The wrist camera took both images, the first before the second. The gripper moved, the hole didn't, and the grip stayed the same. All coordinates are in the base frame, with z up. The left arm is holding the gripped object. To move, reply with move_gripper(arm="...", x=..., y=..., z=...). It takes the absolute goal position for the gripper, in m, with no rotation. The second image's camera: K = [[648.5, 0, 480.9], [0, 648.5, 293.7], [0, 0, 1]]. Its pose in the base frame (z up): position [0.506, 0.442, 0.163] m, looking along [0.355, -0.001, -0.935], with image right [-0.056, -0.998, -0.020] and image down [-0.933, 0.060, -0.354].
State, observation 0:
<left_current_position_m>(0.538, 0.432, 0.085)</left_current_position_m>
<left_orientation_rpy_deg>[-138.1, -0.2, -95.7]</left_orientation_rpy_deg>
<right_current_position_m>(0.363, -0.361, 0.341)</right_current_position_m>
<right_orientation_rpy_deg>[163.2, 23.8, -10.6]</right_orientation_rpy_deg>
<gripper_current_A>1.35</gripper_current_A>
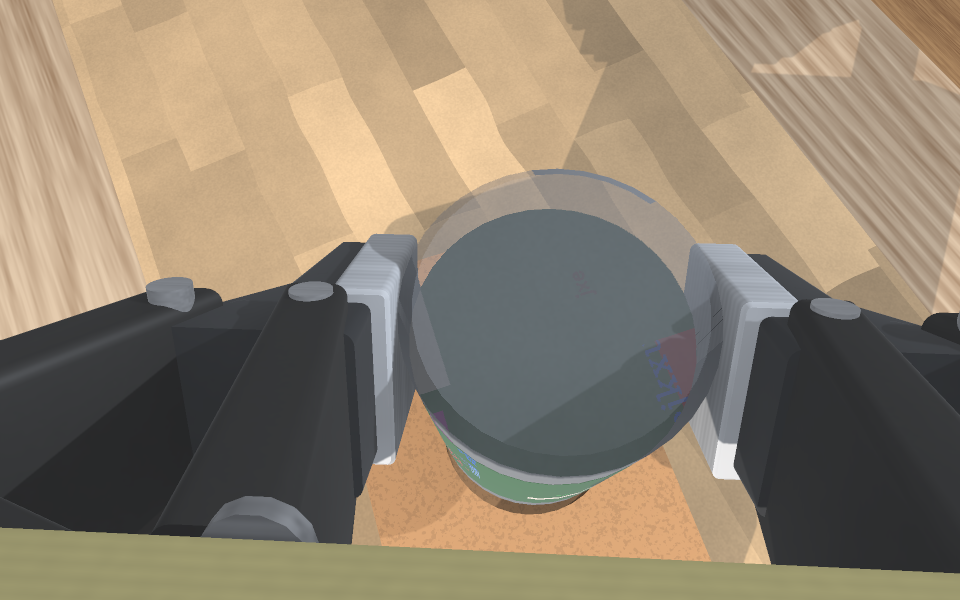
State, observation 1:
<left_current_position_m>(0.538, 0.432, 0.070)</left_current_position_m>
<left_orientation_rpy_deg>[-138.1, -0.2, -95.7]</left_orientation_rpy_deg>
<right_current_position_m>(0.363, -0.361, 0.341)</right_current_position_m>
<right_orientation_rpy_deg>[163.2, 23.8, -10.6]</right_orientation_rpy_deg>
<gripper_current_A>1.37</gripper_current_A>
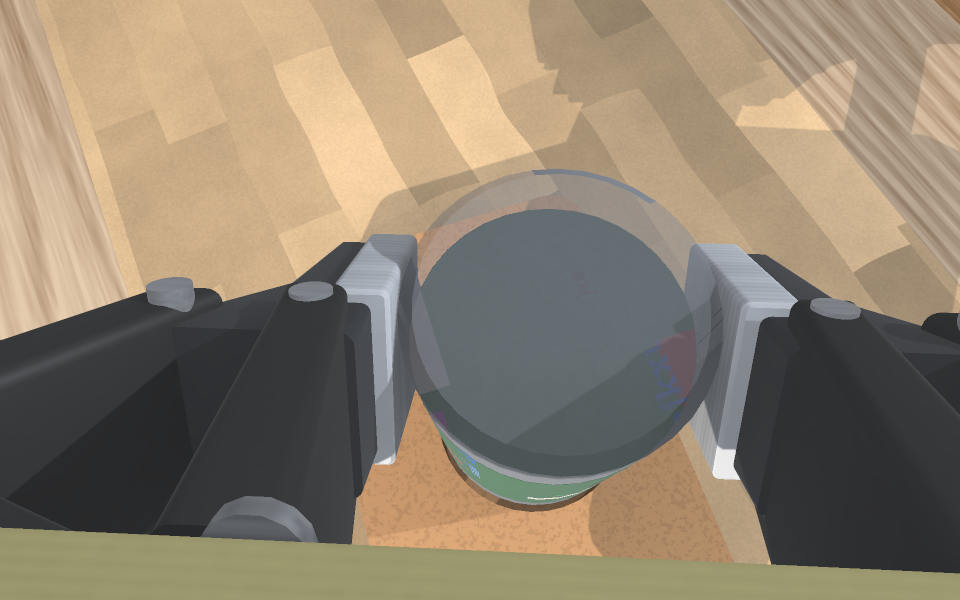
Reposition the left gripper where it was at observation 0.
move_gripper(arm="left", x=0.538, y=0.432, z=0.085)
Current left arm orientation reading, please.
[-138.1, -0.2, -95.7]
